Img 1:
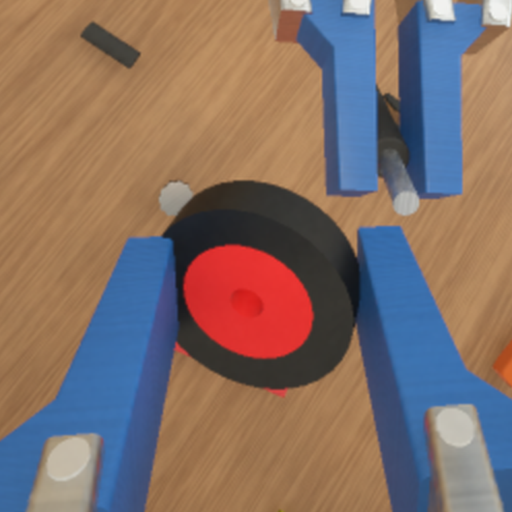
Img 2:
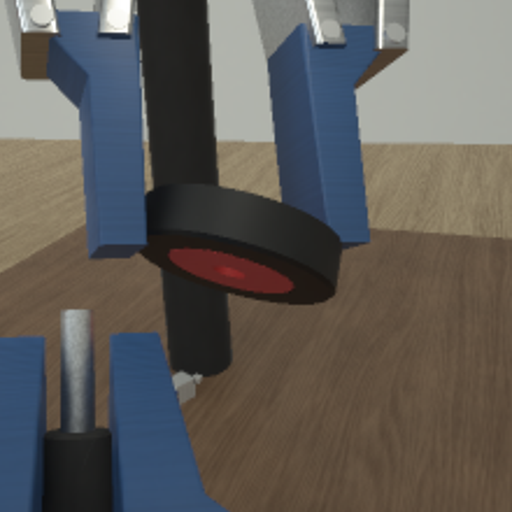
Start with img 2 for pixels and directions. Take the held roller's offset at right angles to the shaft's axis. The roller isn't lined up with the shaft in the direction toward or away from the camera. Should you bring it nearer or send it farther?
Nearer

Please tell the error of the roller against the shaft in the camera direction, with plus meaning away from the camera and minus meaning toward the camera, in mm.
+14.5 mm

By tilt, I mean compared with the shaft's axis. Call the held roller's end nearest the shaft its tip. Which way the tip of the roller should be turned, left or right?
It should be turned to the right.

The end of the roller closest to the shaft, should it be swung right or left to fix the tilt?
It should be swung right.

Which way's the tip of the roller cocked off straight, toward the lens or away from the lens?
Toward

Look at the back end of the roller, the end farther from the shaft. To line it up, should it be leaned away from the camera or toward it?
Toward it

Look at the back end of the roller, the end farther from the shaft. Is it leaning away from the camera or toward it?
Away

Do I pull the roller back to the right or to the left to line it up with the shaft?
left

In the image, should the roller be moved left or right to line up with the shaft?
Left
